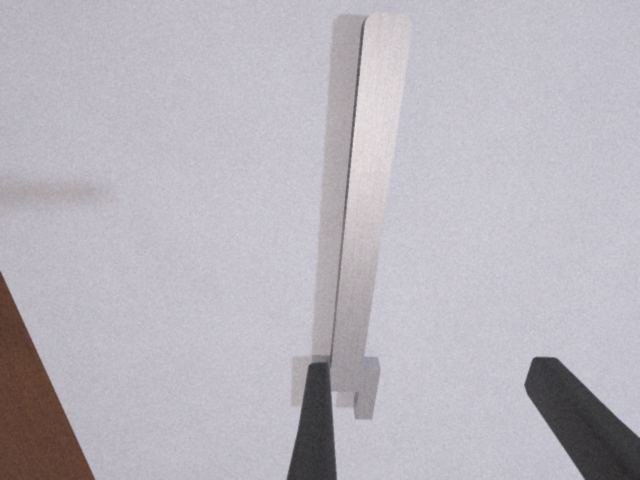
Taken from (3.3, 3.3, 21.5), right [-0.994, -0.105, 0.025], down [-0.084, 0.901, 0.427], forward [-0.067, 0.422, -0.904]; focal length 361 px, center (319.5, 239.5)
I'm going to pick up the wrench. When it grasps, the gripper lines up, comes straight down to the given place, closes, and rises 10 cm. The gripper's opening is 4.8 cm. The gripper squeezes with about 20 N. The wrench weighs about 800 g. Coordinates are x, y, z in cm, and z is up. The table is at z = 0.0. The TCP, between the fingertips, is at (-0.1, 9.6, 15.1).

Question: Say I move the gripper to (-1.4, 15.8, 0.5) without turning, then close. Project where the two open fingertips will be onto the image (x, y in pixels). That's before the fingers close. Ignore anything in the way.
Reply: (327, 280) and (397, 279)

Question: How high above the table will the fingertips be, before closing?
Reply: 0.5 cm

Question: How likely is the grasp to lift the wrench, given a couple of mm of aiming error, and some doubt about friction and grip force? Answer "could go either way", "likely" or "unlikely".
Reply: likely
